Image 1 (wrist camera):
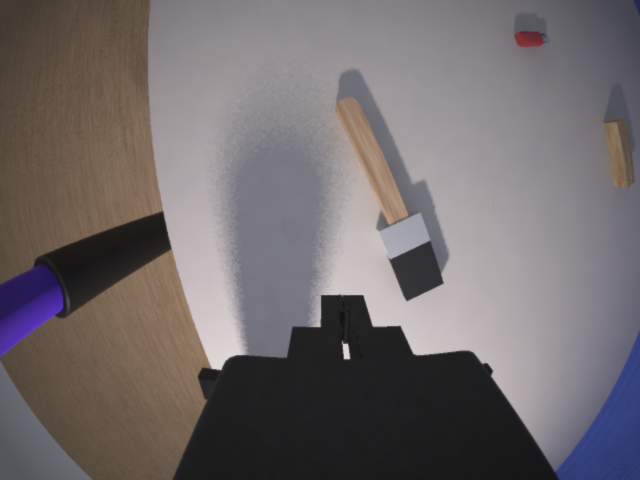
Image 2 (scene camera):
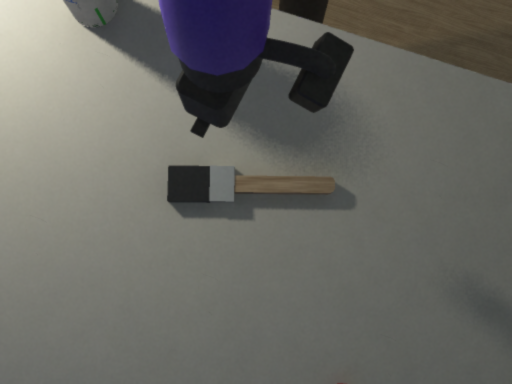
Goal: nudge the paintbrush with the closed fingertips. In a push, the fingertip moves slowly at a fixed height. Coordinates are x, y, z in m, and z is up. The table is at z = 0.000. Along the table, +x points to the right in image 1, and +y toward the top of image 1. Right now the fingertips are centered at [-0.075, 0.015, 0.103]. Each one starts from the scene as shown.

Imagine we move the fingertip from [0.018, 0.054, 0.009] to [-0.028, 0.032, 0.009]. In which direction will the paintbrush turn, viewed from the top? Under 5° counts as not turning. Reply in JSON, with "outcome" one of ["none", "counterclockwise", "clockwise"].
{"outcome": "clockwise"}

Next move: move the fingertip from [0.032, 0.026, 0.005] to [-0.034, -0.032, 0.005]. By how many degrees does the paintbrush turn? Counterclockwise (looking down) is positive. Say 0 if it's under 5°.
-37

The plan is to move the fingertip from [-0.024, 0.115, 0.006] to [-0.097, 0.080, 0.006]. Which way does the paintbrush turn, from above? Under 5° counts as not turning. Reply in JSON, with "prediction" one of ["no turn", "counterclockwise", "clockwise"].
{"prediction": "counterclockwise"}

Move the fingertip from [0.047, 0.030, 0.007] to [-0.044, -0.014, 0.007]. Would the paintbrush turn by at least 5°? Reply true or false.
true

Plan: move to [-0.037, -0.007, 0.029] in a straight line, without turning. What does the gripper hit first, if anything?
Nothing

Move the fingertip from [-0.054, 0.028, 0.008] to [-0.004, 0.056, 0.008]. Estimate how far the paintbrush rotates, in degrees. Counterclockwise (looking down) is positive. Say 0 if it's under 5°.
27

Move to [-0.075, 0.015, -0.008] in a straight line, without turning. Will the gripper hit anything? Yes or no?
Yes

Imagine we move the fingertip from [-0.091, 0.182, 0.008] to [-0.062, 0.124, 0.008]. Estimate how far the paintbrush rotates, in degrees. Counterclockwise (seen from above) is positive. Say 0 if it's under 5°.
0

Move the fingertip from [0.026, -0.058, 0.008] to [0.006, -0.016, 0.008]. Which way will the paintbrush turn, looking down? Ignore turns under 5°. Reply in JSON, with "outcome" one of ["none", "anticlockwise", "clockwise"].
{"outcome": "none"}

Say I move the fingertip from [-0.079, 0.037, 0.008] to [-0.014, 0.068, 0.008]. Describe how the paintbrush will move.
It slides, and turns clockwise by about 25° (seen from above).

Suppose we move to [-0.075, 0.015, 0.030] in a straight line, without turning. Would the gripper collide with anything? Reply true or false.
false

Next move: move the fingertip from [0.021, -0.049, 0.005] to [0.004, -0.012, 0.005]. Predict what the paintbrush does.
It slides along with almost no turn.

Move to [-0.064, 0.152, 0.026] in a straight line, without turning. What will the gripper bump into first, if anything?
Nothing
